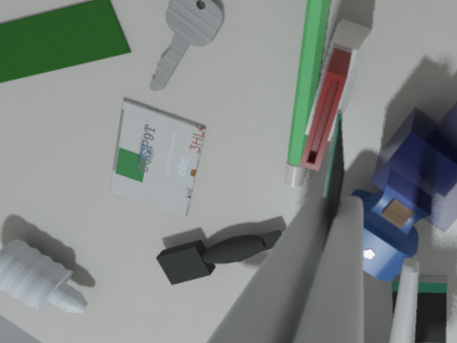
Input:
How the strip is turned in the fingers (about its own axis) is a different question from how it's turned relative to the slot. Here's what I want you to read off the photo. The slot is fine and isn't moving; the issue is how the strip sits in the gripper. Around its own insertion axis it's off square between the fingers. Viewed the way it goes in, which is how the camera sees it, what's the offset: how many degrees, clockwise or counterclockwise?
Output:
12 degrees clockwise
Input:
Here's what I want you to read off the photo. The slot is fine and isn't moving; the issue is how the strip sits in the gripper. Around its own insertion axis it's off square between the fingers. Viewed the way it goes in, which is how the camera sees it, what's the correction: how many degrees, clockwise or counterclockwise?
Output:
12 degrees counterclockwise
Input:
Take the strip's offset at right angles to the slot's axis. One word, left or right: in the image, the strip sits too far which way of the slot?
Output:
right
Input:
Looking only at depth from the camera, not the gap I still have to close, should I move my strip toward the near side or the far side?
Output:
Toward the near side.
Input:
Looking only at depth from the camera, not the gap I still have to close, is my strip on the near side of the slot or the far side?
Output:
It's on the far side.
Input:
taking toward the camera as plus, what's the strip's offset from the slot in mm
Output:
-1 mm
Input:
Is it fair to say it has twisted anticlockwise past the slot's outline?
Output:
Yes
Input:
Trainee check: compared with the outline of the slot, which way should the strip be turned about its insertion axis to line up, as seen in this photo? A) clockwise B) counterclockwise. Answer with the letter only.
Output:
A
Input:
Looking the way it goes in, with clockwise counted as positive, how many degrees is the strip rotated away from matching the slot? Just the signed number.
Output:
-7
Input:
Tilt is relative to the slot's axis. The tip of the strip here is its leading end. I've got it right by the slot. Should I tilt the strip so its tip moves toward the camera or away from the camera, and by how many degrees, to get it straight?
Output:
Tip toward the camera, 3°
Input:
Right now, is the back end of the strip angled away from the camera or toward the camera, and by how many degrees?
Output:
Toward the camera, 3 degrees
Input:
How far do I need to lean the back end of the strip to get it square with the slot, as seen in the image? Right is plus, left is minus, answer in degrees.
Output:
-4°
